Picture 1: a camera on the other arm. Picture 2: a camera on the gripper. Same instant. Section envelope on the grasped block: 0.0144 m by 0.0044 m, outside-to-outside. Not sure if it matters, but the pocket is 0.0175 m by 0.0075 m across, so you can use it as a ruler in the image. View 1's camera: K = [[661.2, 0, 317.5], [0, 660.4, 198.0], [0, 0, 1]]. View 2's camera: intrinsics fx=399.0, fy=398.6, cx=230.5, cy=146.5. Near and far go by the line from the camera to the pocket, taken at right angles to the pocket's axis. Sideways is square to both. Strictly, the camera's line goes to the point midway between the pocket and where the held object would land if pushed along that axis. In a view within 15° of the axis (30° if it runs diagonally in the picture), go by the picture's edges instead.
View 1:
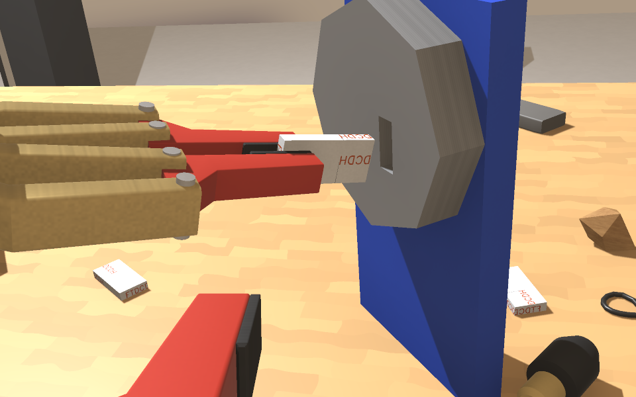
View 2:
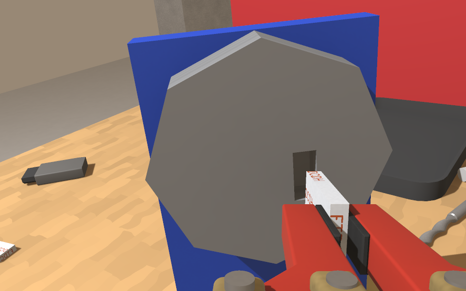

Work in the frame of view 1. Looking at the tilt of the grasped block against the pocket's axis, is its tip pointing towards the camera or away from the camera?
Away
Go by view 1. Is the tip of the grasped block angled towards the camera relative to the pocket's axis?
No
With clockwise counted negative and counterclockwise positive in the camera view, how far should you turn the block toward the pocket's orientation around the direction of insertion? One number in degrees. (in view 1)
+6°
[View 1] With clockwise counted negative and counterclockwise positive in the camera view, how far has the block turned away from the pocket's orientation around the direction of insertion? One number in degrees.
-6°
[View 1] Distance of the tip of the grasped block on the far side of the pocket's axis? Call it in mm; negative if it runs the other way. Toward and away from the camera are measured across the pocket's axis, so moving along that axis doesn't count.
0.6
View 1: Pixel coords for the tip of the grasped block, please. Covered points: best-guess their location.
[367, 158]
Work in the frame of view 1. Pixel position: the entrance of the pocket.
[385, 145]
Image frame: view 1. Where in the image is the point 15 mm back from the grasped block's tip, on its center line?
[323, 159]
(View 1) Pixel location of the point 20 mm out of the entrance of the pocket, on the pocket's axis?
[329, 160]
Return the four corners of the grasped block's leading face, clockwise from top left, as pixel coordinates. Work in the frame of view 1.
[368, 134], [375, 139], [365, 182], [359, 175]
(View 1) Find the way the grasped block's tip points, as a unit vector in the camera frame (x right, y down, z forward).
[0.90, -0.04, 0.43]
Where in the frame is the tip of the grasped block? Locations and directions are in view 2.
[312, 193]
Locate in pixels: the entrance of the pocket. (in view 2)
[305, 176]
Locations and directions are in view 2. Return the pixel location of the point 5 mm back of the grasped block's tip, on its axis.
[316, 199]
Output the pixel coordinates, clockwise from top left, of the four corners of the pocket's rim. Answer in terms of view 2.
[292, 152], [316, 150], [317, 198], [294, 200]
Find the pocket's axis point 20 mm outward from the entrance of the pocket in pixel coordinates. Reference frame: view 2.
[322, 209]
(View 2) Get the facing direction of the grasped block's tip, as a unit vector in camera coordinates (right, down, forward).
[0.00, -0.19, 0.98]
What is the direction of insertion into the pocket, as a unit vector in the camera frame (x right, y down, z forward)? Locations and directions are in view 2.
[-0.07, -0.40, 0.92]
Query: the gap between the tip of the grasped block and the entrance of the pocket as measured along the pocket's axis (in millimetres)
7.3 mm
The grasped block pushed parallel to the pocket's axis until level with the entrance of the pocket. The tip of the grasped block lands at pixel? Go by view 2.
[306, 182]
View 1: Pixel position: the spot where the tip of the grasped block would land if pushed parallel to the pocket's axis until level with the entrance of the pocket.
[386, 152]
